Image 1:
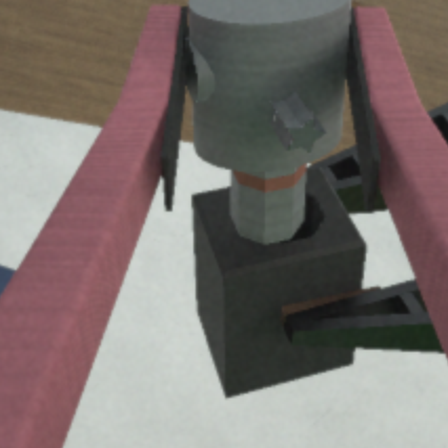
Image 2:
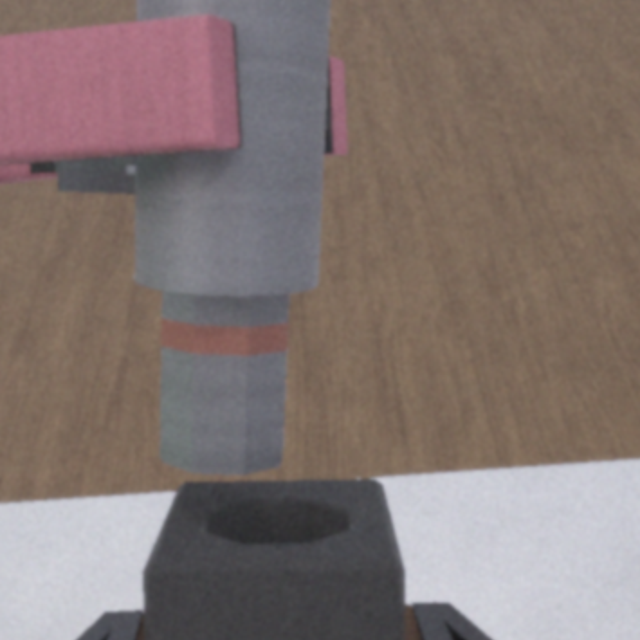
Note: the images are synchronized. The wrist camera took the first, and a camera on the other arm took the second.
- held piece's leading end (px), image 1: [267, 220]
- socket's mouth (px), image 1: [284, 213]
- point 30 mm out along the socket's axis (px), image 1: [289, 95]
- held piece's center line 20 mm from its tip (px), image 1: [268, 136]
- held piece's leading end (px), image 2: [222, 458]
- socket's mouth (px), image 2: [277, 519]
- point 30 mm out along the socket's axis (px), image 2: [270, 232]
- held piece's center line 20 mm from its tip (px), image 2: [227, 276]
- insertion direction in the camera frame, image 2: [0.02, 0.98, 0.20]
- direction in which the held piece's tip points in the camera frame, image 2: [-0.04, 0.98, 0.21]
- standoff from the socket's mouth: 5.2 mm
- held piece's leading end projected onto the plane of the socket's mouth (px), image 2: [224, 504]
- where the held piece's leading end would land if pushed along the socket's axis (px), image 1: [266, 239]
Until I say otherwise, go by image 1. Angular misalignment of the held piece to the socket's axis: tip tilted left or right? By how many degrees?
0.3° right
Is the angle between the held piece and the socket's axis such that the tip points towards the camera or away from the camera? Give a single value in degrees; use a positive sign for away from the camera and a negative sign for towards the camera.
-3.4
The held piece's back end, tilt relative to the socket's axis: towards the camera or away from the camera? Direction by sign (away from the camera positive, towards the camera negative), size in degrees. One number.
+3.4
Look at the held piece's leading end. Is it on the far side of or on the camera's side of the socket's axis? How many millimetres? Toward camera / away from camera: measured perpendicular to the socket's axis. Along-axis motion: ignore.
7.7 mm to the camera's side
